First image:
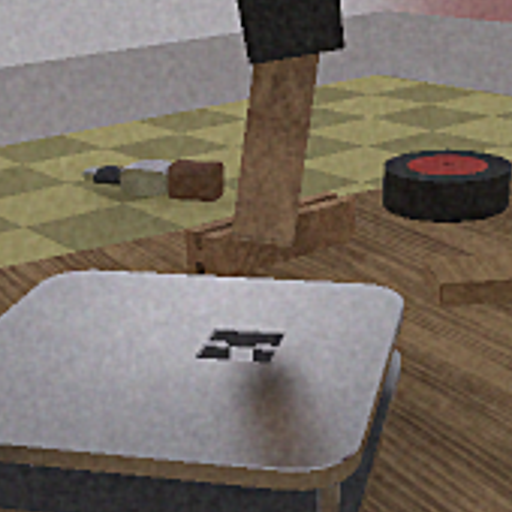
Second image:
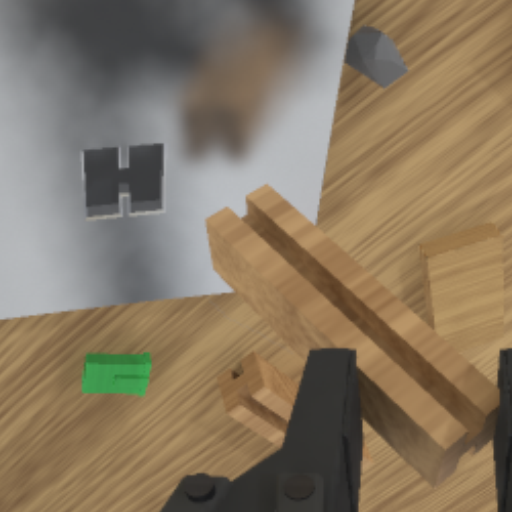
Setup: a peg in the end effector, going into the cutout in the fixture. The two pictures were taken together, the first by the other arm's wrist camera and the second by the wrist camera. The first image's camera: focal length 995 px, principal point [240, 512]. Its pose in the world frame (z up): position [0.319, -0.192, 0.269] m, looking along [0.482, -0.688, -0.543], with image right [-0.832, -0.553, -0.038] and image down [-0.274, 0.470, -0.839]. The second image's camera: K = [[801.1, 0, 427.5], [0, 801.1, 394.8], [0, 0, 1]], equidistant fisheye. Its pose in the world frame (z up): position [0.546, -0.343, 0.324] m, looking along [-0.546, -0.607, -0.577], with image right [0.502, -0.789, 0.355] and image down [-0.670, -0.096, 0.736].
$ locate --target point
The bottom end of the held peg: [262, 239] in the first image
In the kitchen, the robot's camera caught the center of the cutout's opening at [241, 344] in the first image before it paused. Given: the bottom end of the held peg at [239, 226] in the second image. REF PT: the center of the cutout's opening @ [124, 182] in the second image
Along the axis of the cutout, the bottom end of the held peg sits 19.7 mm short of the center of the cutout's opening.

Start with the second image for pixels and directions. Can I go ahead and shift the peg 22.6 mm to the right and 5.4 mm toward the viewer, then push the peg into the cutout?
No. That move goes the wrong way. Swing the peg's tail end 24 degrees to the left and 9 degrees toward the viewer, pivoting on its leading end. Turn it 12 degrees clockwise, as seen from its tail end. Shift the peg 22.6 mm to the left and 5.4 mm toward the viewer. Then slide it straight in.
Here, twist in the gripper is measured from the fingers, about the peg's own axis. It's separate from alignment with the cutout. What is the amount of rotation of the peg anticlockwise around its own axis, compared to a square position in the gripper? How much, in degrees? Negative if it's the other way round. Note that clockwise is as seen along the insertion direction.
-9
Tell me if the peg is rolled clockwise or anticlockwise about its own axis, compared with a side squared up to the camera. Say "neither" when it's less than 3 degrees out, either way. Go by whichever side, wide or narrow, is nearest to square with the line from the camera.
clockwise
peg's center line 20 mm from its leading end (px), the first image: [273, 160]
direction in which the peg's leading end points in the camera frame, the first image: [-0.13, 0.98, 0.16]
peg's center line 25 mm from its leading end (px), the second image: [313, 296]
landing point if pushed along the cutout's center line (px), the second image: [223, 177]
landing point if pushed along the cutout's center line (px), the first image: [264, 310]
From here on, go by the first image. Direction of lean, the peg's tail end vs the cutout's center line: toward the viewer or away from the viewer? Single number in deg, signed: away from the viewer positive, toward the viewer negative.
24
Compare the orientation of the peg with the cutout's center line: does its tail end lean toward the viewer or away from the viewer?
away
